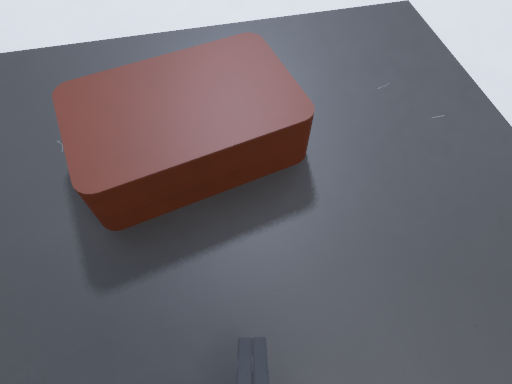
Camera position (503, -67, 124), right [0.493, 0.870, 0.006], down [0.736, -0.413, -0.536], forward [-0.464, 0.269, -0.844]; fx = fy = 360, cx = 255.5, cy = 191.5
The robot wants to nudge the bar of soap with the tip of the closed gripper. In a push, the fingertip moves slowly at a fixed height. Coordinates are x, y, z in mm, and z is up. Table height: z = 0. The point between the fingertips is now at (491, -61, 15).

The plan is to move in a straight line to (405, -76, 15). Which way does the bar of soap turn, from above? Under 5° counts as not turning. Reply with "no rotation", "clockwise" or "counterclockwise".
clockwise
